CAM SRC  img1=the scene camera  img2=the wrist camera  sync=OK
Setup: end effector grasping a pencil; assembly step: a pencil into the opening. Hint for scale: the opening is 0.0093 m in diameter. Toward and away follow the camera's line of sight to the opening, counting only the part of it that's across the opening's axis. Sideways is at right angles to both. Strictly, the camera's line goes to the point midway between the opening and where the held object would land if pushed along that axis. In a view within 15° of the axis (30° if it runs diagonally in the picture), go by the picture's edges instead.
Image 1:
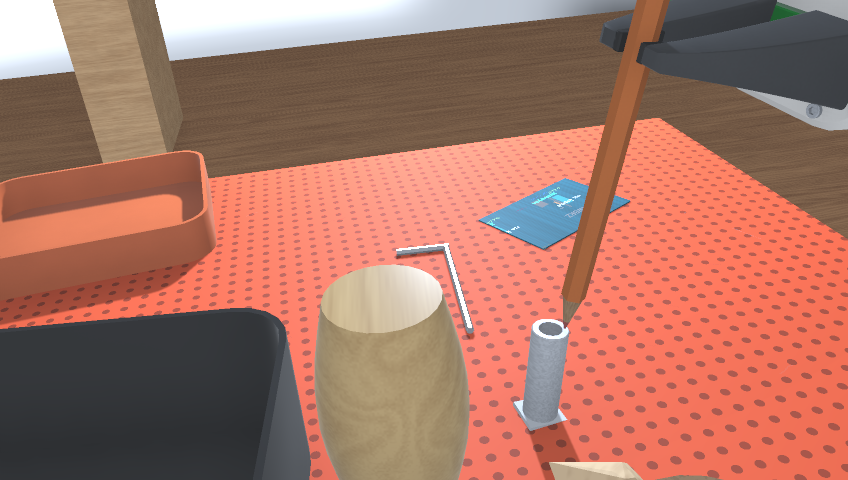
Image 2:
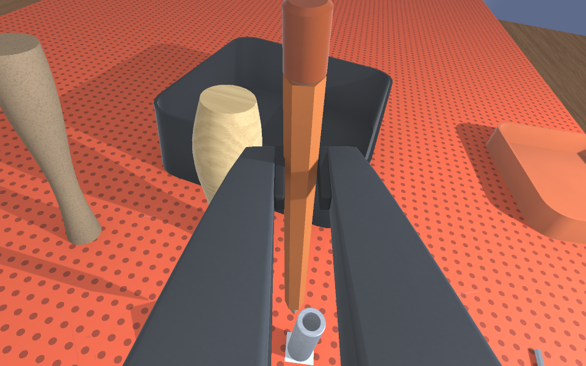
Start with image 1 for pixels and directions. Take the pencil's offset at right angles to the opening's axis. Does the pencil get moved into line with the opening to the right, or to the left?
left

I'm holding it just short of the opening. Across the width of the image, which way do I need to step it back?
To the left.

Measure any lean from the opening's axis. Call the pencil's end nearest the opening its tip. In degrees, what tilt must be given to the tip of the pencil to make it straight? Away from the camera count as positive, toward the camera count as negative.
-4°

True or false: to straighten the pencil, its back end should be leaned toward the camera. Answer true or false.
false

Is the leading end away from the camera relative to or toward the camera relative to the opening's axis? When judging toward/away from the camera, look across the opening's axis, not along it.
toward

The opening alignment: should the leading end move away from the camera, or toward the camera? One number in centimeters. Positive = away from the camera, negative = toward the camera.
+0.84

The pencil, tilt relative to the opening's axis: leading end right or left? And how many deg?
left, 6 degrees

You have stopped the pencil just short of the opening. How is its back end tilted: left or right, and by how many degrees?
Right, 6°
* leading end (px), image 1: (564, 328)
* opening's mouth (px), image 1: (550, 328)
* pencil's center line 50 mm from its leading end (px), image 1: (595, 213)
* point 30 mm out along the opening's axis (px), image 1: (559, 261)
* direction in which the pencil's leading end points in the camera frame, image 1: [-0.10, 0.84, 0.54]
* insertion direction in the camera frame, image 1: [-0.02, 0.89, 0.46]
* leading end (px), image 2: (293, 313)
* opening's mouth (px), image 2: (311, 321)
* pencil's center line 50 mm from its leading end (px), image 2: (295, 265)
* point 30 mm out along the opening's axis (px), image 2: (322, 296)
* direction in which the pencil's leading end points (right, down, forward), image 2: [0.00, 0.65, 0.76]
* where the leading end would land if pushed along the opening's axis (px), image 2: (292, 318)
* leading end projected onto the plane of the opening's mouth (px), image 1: (562, 343)

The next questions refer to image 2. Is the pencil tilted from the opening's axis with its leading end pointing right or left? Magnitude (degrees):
right, 5 degrees

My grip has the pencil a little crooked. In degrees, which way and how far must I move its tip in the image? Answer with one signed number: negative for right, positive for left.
5°
